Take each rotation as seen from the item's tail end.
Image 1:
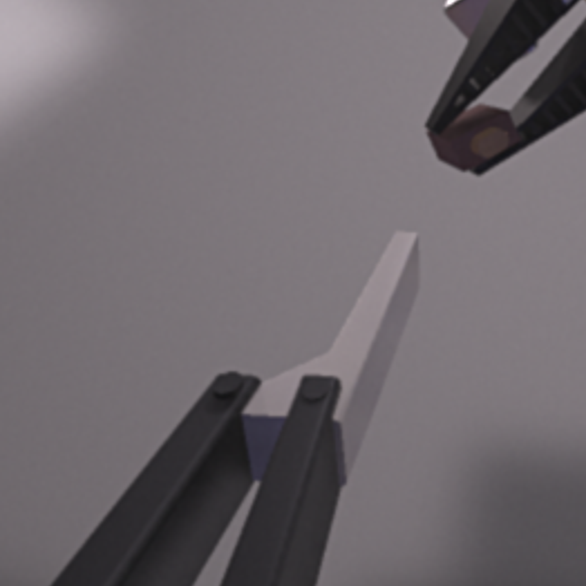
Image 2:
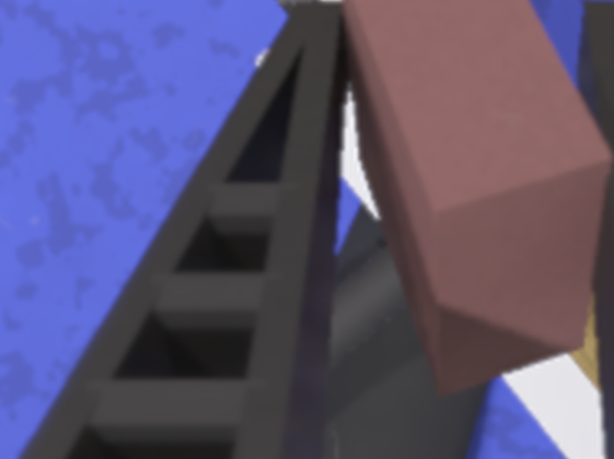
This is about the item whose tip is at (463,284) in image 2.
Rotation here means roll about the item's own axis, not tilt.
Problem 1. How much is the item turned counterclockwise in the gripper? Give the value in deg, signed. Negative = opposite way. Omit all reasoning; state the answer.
19
